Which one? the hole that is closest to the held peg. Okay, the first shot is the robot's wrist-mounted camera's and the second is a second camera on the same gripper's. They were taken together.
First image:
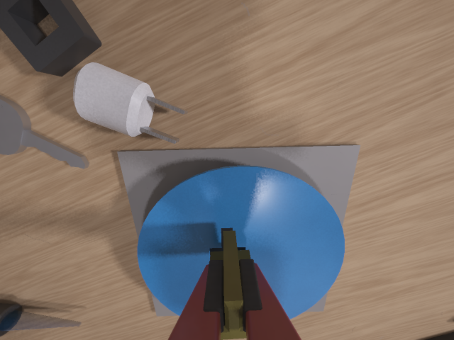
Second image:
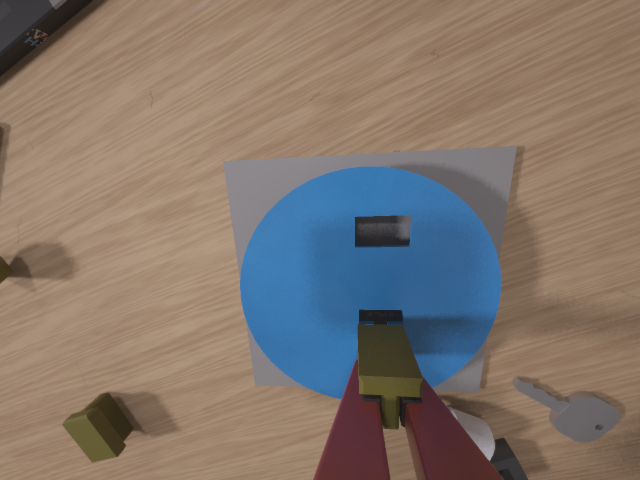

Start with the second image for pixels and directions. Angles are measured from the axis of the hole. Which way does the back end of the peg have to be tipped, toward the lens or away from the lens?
Away from the lens

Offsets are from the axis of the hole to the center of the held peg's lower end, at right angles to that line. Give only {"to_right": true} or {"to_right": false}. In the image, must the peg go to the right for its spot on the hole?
{"to_right": true}

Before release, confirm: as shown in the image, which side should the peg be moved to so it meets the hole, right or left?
Right

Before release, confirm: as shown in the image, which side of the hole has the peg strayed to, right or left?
Left

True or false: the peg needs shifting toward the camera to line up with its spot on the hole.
True

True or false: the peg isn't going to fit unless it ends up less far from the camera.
True

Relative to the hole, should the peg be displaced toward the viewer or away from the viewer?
Toward the viewer
